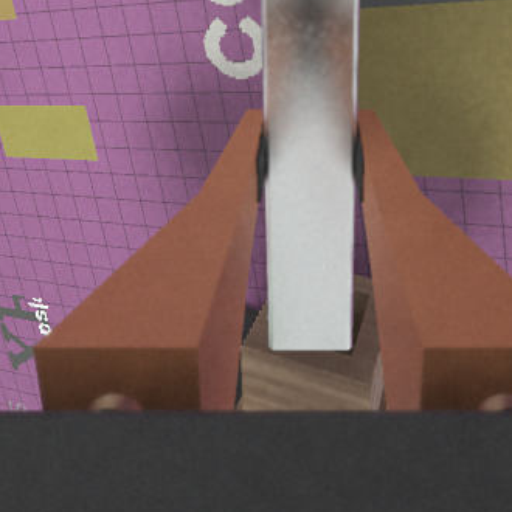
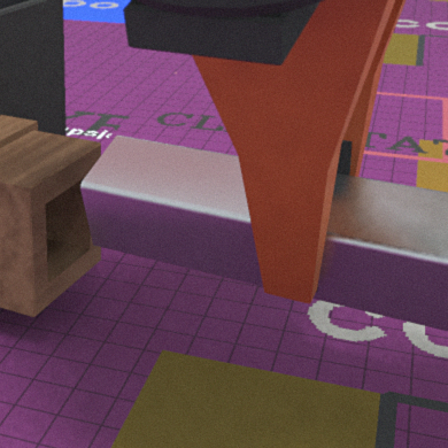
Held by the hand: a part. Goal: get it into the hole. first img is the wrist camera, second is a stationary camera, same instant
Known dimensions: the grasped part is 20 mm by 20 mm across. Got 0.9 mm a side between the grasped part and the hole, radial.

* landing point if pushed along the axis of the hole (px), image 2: x=67, y=182

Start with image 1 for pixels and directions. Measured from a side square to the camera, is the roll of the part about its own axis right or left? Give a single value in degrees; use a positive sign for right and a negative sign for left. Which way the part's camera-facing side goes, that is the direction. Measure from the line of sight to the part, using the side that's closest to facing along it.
0
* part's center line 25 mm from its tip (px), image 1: x=310, y=230

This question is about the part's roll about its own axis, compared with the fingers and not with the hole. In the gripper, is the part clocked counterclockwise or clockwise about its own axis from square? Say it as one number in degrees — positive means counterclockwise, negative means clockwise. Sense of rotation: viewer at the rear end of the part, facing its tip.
0
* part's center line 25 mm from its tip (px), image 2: x=202, y=210
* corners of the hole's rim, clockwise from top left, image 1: x=300, y=276, x=370, y=294, x=351, y=356, x=273, y=333
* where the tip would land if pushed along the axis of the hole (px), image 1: x=310, y=349
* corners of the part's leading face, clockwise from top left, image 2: x=118, y=132, x=129, y=196, x=93, y=247, x=79, y=184
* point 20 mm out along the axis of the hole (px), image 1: x=324, y=251

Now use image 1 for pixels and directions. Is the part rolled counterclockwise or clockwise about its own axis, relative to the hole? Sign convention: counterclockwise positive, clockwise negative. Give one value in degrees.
19

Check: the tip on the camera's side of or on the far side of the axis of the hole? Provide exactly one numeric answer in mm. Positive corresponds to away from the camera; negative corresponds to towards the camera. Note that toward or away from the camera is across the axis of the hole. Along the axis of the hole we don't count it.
-12.0

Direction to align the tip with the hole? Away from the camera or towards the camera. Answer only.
away
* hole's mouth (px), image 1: x=323, y=312
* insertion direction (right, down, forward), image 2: [-0.87, -0.23, 0.44]
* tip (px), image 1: x=310, y=315
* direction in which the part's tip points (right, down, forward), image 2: [-0.87, -0.23, 0.44]
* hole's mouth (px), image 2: x=69, y=228
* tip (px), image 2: x=106, y=190
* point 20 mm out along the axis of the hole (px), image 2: x=139, y=244

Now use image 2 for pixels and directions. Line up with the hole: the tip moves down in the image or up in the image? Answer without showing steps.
down
